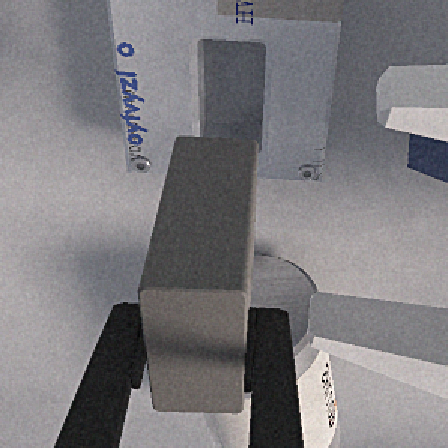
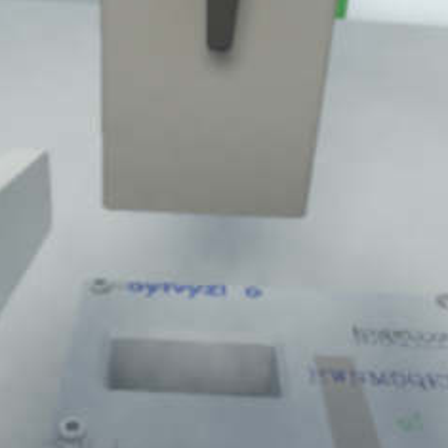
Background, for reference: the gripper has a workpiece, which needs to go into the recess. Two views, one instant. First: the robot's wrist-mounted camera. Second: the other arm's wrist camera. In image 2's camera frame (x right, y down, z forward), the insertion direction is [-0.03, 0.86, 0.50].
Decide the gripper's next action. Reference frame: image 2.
It's lined up and straight, so guide it straight in.
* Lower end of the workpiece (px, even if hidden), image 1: (217, 201)
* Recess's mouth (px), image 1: (230, 103)
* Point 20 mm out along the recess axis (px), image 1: (225, 142)
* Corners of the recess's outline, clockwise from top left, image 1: (196, 41), (266, 45), (261, 157), (199, 154)
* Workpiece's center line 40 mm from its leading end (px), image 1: (199, 333)
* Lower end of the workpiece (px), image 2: (203, 193)
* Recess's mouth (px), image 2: (193, 360)
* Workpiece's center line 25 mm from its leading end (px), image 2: (211, 77)
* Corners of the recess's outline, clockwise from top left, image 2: (111, 330), (274, 338), (283, 392), (102, 384)
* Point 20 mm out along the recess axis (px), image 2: (197, 291)
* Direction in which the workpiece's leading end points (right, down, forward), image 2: [-0.04, 0.87, 0.50]
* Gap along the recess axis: 44.4 mm
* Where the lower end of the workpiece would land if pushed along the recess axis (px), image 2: (191, 359)
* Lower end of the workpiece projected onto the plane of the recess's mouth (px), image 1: (230, 104)
